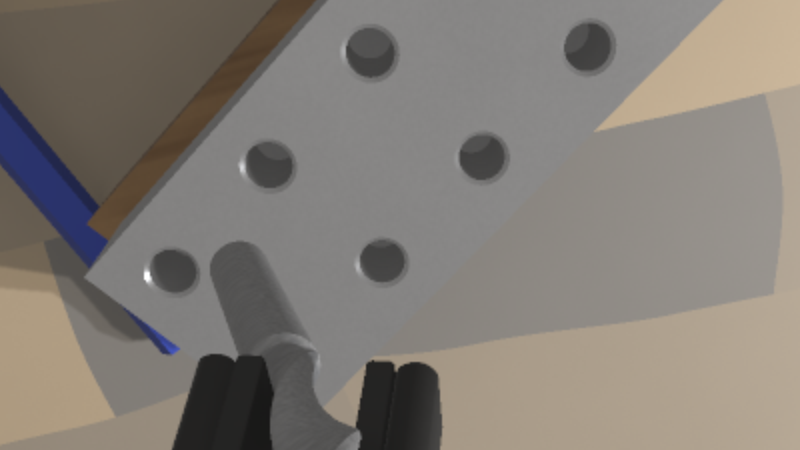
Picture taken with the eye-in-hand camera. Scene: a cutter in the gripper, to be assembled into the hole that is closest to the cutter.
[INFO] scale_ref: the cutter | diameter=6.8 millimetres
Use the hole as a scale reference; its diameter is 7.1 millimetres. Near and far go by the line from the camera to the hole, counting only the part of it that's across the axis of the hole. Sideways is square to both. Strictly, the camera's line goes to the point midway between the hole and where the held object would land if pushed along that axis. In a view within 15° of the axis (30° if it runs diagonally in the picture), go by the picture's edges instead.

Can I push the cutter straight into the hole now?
No. Tilt the cutter's tail end 12° left and 7° farther from the camera, pivoting on its leading end. Move the cutter 2 mm closer to the camera. Then slide it straight in.
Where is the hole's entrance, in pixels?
[268, 166]
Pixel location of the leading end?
[238, 267]
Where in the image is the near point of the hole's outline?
[275, 144]
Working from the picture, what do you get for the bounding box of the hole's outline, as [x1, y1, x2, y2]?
[244, 143, 292, 189]
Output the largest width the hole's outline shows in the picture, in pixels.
49 px
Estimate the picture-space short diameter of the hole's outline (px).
45 px
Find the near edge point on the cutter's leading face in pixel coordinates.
[245, 246]
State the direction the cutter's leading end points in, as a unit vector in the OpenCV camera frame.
[-0.35, -0.35, 0.87]
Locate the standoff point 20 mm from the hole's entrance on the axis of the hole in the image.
[256, 204]
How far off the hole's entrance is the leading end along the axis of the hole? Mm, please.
39 mm
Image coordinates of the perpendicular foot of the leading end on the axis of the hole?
[241, 250]
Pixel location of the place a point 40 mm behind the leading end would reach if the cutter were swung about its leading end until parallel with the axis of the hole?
[188, 429]
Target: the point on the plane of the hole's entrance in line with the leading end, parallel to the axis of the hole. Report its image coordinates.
[266, 180]
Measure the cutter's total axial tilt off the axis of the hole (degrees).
13°
